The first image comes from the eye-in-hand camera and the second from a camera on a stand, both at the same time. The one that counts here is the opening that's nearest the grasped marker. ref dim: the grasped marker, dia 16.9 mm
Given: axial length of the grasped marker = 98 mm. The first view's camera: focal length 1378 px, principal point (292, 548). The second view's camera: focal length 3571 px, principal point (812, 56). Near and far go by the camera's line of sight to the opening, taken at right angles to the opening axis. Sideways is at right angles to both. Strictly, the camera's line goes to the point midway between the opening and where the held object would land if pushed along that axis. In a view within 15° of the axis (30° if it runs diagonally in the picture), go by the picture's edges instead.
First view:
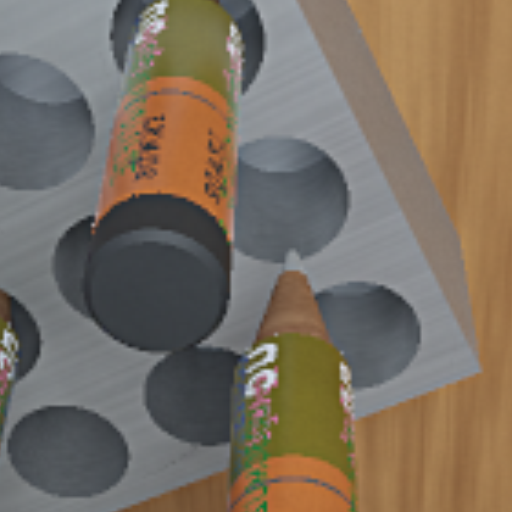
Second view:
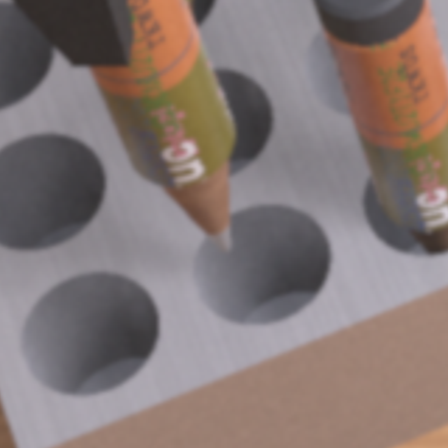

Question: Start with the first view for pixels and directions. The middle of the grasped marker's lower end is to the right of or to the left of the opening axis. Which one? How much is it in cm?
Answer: Right, 0.23 cm

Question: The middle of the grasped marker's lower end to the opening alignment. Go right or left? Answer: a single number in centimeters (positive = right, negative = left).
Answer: -0.23

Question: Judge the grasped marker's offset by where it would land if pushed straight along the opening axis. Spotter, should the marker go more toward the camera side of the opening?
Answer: Yes

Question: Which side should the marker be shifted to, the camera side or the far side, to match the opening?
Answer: The camera side, 3.9 mm.
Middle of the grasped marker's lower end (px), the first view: (292, 254)
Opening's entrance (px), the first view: (278, 201)
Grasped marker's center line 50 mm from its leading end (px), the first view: (292, 457)
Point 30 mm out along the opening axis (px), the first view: (277, 307)
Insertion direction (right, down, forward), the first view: [0.00, -0.70, 0.72]
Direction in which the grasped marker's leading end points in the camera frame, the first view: [0.00, -0.70, 0.72]
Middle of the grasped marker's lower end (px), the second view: (225, 247)
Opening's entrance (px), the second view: (262, 264)
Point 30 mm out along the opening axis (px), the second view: (225, 170)
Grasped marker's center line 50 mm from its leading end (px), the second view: (157, 83)
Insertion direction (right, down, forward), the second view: [0.07, 0.54, 0.84]
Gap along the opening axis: 0.95 cm
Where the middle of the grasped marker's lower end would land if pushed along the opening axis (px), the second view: (237, 275)
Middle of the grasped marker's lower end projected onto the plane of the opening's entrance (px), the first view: (292, 223)
